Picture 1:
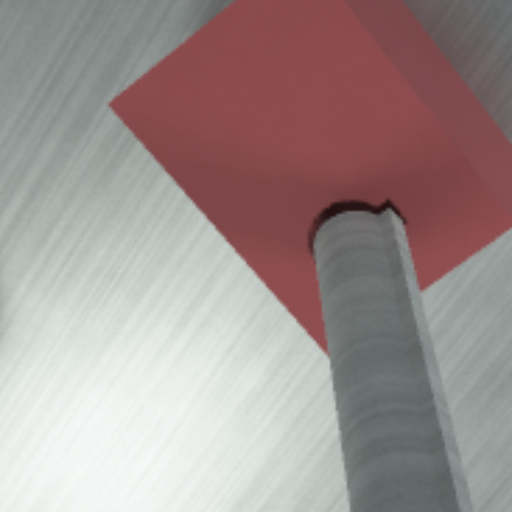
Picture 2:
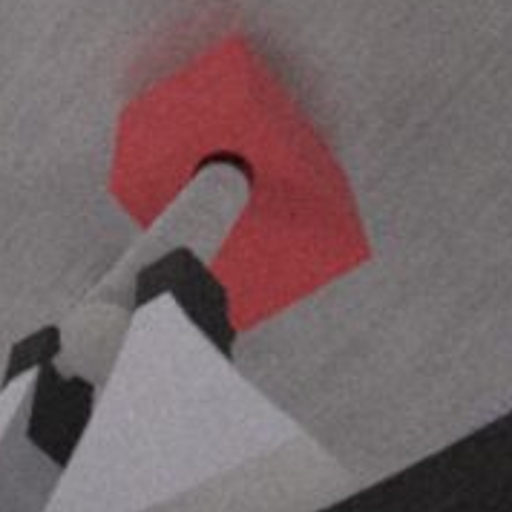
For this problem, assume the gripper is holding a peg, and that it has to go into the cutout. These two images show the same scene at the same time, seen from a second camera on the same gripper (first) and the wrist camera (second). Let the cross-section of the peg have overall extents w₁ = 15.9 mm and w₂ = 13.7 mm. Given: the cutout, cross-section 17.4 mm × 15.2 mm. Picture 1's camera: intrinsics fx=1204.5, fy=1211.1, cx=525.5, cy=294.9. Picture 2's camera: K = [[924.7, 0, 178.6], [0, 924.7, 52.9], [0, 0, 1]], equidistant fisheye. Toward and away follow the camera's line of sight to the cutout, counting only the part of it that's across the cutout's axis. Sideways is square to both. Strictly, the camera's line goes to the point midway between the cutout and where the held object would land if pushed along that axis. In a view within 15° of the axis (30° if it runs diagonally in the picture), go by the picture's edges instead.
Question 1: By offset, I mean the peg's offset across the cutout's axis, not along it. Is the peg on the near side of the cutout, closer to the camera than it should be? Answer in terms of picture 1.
Yes
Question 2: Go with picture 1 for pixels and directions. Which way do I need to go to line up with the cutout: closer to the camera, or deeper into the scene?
Deeper into the scene.
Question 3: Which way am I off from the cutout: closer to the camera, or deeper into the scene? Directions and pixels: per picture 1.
Closer to the camera.
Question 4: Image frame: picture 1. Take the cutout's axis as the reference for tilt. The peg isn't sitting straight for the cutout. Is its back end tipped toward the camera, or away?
Away
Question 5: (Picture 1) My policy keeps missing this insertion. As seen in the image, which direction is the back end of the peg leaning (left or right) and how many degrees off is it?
Right, 18 degrees
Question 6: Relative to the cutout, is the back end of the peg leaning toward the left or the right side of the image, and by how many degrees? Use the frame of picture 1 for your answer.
Toward the right side, 18 degrees
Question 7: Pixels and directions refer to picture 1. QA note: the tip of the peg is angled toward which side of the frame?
Left
